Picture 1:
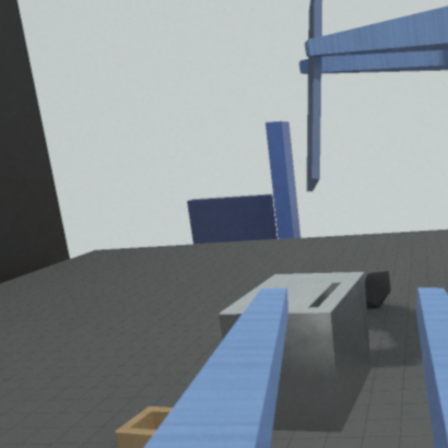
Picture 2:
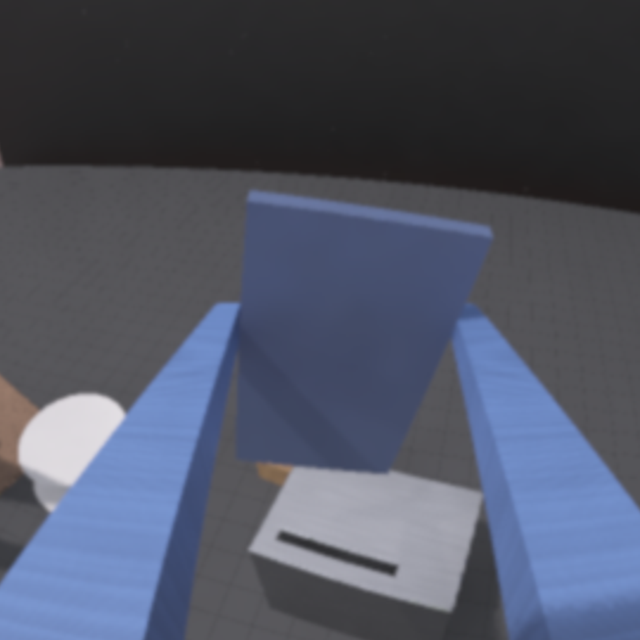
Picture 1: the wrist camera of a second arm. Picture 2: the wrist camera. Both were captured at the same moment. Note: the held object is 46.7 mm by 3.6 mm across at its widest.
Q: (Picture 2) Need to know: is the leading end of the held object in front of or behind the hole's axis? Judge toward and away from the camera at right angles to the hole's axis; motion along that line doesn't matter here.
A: Behind
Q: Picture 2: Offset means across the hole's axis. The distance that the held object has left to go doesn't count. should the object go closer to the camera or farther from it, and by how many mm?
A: closer to the camera, 2 mm
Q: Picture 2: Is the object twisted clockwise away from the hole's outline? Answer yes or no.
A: No
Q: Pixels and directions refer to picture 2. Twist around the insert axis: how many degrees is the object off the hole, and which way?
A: 20°, counterclockwise
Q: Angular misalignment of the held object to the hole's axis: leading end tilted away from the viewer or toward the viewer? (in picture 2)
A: Away
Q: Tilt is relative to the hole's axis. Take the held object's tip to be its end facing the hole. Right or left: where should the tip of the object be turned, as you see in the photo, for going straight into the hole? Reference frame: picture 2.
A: right
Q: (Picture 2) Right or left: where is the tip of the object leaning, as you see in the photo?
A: left
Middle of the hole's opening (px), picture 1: [325, 293]
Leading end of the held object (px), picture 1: [312, 186]
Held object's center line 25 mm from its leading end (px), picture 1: [313, 133]
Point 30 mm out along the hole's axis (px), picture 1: [320, 236]
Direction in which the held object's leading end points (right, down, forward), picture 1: [-0.02, 1.00, 0.05]
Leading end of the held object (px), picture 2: [312, 463]
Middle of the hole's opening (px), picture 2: [335, 552]
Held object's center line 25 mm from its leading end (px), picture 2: [323, 418]
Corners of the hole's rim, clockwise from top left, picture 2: [280, 528], [398, 564], [394, 576], [275, 538]
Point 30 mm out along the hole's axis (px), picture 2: [331, 511]
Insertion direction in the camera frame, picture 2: [0.01, 0.80, 0.61]
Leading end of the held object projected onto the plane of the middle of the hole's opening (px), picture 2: [322, 548]
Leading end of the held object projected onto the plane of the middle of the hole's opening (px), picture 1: [323, 296]
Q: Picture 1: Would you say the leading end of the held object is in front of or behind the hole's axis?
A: In front
